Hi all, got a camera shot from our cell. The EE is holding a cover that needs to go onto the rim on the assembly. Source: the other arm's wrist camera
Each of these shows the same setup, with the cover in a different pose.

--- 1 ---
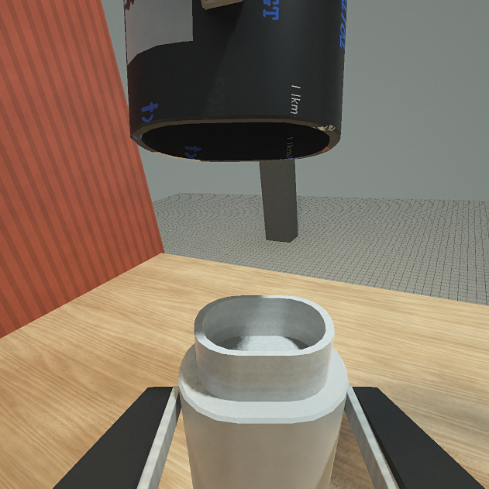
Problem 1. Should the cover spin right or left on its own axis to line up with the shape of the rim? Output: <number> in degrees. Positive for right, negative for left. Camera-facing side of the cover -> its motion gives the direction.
+5
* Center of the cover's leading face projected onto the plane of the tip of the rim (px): (239, 310)

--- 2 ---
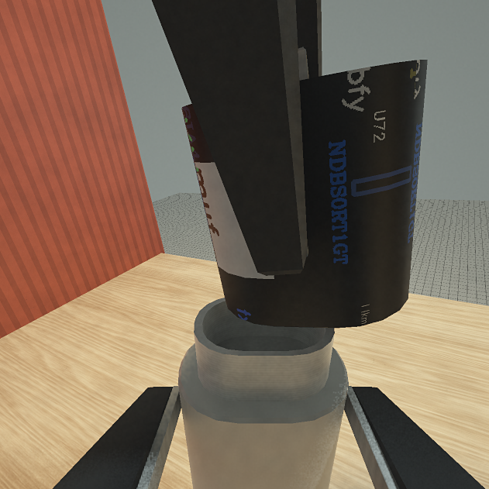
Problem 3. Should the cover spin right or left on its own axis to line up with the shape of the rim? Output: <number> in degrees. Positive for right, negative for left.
+15
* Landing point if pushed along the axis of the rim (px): (307, 320)

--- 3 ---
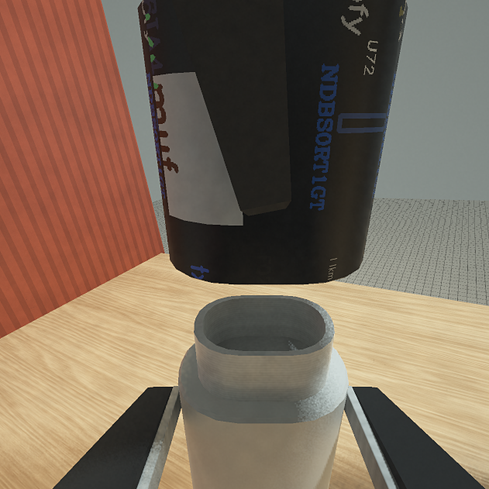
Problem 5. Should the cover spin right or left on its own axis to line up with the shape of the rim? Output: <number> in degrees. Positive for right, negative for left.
0
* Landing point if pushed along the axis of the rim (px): (263, 321)

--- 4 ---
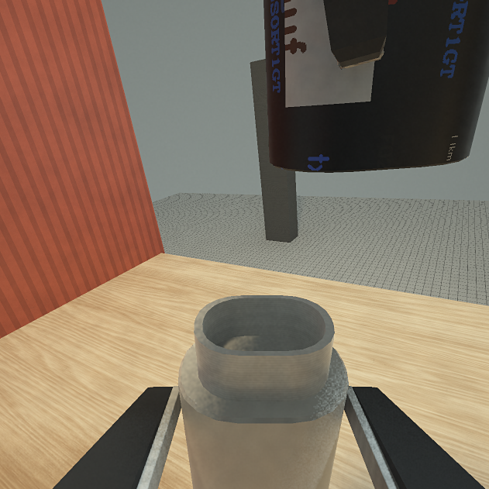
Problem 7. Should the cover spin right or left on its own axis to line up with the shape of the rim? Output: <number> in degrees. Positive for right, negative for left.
0
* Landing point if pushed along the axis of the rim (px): (339, 300)

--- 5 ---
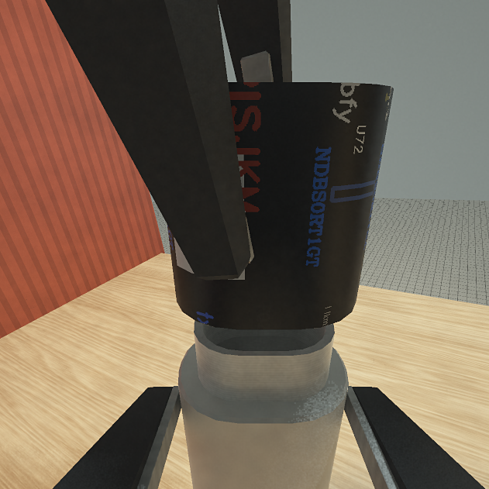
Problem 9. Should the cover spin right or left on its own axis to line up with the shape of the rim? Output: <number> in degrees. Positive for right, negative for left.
0
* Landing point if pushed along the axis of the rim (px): (264, 320)

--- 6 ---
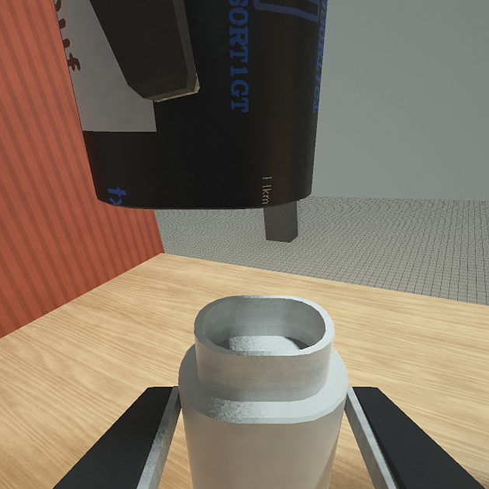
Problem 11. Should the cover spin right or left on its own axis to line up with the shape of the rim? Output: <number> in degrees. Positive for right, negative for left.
0
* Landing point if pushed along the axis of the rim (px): (215, 322)

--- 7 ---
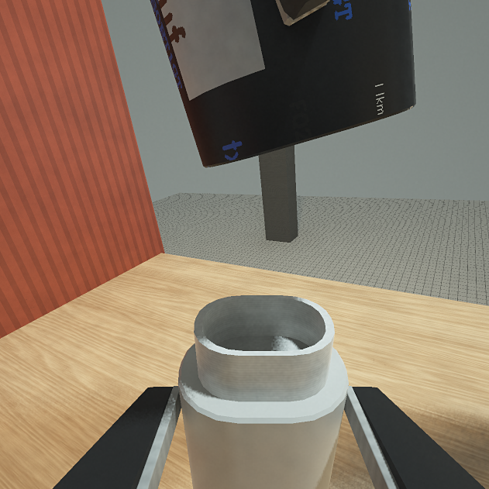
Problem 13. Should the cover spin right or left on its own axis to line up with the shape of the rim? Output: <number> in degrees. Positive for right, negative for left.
+3
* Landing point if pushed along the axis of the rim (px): (289, 311)
